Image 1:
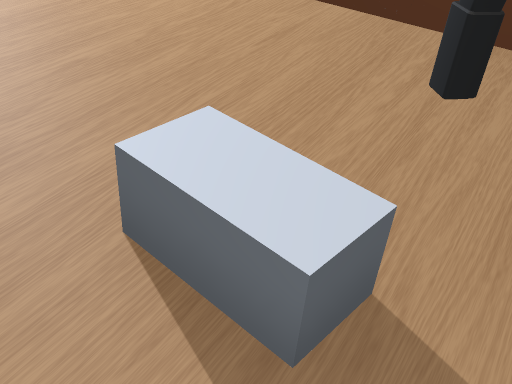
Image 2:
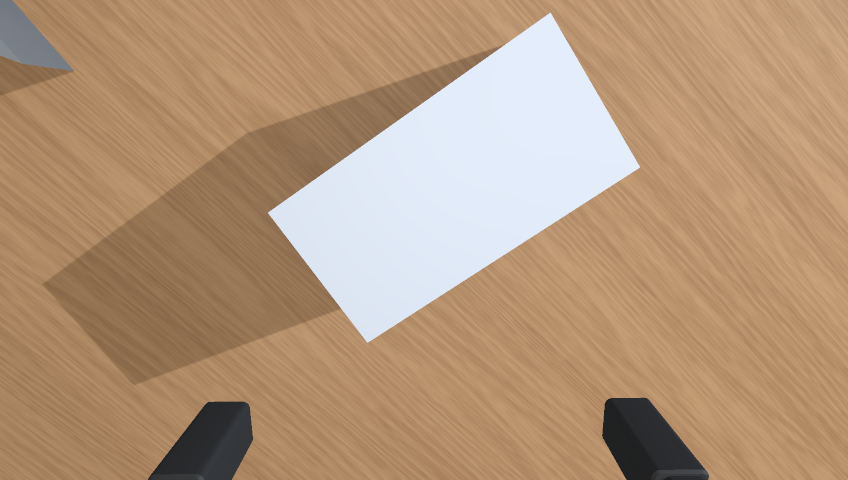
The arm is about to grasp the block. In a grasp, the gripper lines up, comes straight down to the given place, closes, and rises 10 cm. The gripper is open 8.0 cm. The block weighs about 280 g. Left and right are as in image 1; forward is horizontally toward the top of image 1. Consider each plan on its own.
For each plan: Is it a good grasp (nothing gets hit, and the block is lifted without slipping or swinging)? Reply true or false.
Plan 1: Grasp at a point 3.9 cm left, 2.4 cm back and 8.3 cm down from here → false
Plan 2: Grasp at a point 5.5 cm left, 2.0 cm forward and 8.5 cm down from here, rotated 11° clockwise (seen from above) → false
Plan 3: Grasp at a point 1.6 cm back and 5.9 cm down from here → false
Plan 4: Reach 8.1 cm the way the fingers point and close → false
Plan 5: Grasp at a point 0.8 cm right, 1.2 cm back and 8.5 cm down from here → false
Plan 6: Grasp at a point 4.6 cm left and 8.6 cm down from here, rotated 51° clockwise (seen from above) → true
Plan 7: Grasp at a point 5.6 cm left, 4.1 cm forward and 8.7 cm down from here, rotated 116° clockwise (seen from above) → false
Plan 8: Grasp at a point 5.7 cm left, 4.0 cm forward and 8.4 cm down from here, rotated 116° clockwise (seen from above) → false
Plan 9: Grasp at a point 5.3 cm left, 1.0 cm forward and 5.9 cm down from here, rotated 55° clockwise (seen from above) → false
